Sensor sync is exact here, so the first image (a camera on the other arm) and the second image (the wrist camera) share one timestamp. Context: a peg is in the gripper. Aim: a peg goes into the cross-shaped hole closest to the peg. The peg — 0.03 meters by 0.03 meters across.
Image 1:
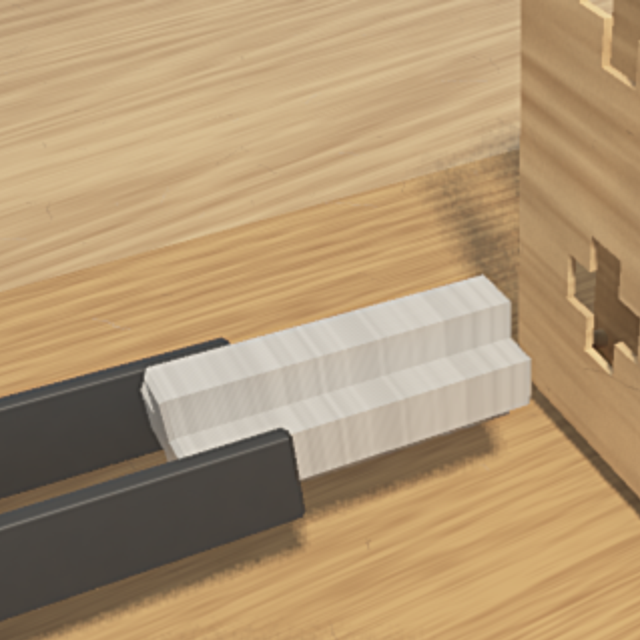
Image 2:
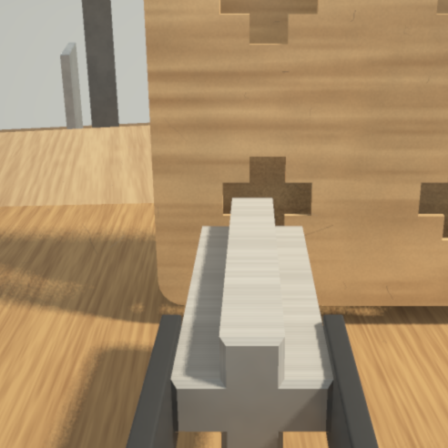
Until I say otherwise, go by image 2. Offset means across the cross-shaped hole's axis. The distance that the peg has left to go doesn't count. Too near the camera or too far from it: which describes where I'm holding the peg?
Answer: Too far from it.
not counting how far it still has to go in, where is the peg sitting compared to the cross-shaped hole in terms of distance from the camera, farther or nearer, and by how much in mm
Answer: farther, 5 mm
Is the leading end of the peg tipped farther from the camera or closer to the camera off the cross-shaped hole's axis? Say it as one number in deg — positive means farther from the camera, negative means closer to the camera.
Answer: 0
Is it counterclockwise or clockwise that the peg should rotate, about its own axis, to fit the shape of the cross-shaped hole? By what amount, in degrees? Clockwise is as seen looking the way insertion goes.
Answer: 0°
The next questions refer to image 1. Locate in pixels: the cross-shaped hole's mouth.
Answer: [602, 308]
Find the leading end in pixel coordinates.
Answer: [501, 345]
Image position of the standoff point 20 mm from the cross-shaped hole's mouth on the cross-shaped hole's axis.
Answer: [525, 331]
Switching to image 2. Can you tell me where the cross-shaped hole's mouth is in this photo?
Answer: [267, 199]
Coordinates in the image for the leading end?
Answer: [252, 242]
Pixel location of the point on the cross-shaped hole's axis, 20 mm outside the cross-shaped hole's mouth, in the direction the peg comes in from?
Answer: [268, 221]
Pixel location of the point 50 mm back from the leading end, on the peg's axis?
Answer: [252, 333]
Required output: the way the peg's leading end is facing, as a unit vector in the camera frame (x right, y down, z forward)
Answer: [0.00, -0.30, 0.95]
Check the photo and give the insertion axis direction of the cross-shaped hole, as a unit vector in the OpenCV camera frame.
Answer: [0.00, -0.30, 0.95]
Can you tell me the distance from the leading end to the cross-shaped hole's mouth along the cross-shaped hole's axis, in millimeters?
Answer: 23 mm
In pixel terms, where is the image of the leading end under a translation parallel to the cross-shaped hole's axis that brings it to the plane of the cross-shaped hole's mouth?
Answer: [252, 214]
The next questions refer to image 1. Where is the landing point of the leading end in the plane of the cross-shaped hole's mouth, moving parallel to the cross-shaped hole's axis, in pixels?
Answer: [589, 318]
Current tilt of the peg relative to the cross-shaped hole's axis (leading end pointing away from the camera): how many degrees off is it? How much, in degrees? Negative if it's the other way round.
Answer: 0
